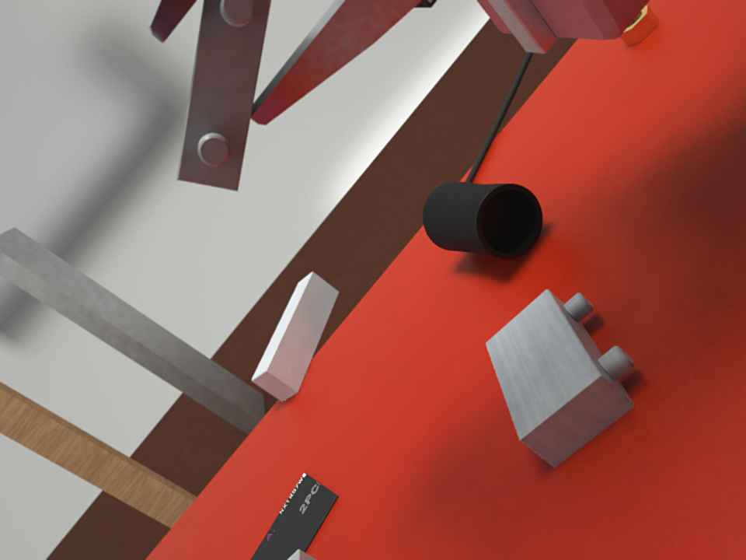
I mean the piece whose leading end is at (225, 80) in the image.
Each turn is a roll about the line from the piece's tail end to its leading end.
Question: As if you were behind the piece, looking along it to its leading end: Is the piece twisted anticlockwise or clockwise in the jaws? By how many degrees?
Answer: 28° clockwise

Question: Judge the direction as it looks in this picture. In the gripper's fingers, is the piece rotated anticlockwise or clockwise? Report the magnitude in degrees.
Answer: 28° anticlockwise
